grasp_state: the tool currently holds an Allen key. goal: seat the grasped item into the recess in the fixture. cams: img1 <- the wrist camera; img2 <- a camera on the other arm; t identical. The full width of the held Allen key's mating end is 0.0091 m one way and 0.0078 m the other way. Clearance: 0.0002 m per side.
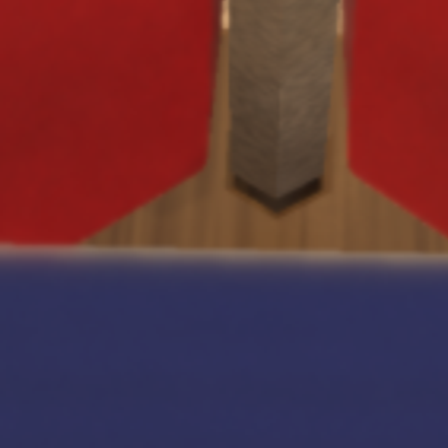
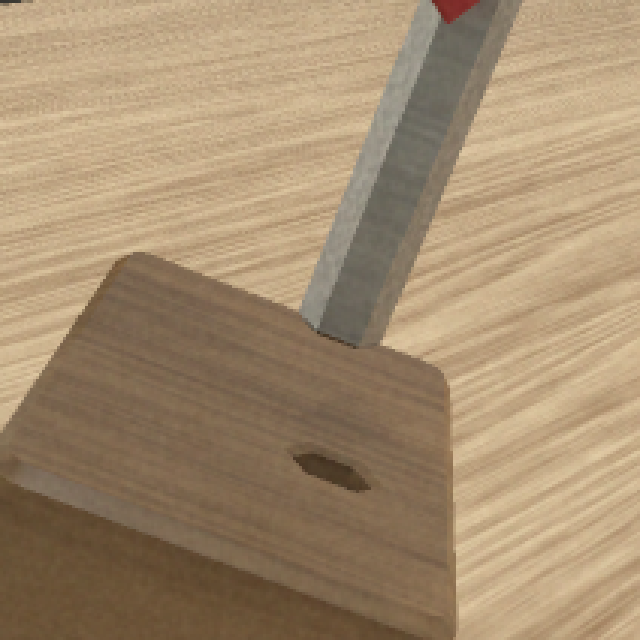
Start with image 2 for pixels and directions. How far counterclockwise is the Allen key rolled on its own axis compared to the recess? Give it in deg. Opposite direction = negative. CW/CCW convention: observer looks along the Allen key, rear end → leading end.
0

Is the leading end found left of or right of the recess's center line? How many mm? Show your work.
Leading end at (337, 332), recess at (333, 466)
Gap along the axis ≈ 13.5 mm
Pushed straight in, it lands at (290, 448)
Its miss has a component of 47.0 px left
Scale that way ≈ 9.48 px/mm
Offset = 47.0 / 9.48 = 5.0 mm
Answer: Left, 5.0 mm
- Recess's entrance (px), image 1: (278, 161)
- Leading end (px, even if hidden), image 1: (278, 150)
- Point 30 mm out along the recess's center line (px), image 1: (291, 5)
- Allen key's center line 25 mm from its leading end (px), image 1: (283, 10)
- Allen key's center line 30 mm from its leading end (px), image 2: (452, 45)
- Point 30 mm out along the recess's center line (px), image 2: (446, 200)
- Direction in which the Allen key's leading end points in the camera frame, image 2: [-0.33, 0.84, 0.42]
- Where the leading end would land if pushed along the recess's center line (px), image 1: (273, 212)
